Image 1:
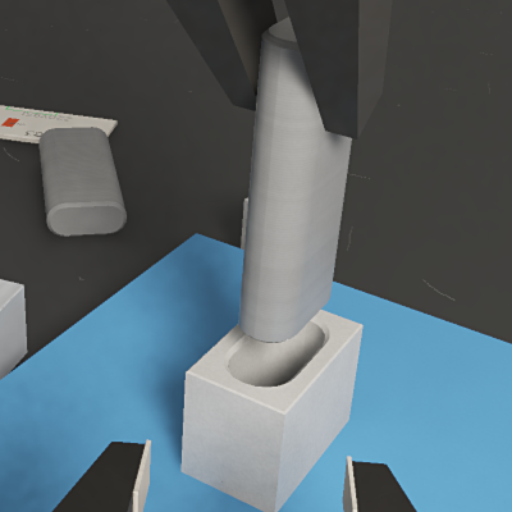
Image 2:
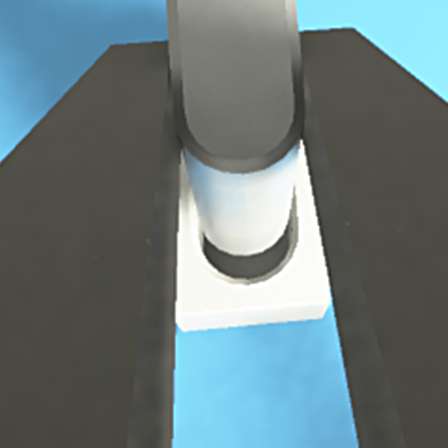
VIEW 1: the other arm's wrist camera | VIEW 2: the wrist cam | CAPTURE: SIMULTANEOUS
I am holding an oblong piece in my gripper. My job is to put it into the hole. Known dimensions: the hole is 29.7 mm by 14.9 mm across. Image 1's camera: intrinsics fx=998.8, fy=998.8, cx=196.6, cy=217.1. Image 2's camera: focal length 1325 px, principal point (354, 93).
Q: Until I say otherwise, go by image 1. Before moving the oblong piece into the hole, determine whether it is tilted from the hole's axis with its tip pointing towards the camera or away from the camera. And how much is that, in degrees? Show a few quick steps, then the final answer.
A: If it were straight, the oblong piece would be seen about 56° from end-on
It's seen about 56° from end-on
Its top leans 56 - 56 = 0°
=> 0°
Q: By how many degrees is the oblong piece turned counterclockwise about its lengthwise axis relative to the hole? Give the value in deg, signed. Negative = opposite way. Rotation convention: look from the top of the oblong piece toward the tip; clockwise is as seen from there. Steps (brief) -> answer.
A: Across its tip, its midline runs from (263, 303) to (307, 320)
Matched to the hole, that would run from (263, 303) to (307, 320)
So it's rolled about 0°
=> 0
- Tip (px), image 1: (284, 311)
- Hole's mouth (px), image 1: (278, 346)
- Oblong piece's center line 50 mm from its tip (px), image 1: (307, 104)
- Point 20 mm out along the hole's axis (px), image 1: (285, 271)
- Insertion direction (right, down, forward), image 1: [-0.04, 0.87, 0.48]
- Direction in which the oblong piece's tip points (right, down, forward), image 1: [-0.05, 0.87, 0.49]
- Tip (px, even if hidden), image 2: (239, 163)
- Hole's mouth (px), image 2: (241, 184)
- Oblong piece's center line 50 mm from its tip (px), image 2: (236, 79)
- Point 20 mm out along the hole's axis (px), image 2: (239, 159)
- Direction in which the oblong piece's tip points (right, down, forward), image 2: [-0.08, 0.25, 0.97]
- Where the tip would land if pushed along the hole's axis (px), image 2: (240, 174)
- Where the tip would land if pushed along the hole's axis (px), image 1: (281, 342)
